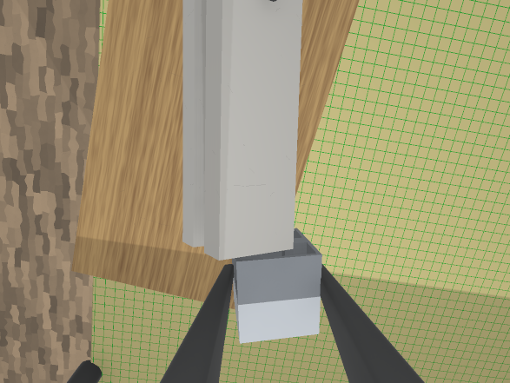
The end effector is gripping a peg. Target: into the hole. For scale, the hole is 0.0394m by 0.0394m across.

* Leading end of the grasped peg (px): (235, 245)
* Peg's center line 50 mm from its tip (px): (238, 132)
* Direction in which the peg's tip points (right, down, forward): [-0.02, 1.00, 0.09]
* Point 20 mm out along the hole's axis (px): (270, 208)
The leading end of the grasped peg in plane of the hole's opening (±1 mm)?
No
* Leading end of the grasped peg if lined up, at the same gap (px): (271, 223)
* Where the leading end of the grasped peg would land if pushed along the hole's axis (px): (236, 268)
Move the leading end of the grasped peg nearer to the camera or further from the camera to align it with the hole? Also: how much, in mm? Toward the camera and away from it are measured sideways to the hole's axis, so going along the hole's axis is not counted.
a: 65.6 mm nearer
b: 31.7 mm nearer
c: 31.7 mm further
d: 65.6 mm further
c
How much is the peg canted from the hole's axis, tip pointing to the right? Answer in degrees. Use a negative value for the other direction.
-3
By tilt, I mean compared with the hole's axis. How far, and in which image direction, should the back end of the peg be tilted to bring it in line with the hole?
3° to the left
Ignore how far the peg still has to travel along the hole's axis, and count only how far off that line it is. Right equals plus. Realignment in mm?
17.9 mm
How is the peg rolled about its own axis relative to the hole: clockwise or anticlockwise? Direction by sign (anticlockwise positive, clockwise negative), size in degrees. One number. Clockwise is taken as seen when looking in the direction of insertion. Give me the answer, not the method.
+27
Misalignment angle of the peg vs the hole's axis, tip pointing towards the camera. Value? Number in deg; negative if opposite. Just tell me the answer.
+9
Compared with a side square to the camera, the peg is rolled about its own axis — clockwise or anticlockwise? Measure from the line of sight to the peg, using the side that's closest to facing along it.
Anticlockwise
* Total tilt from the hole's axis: 9 degrees
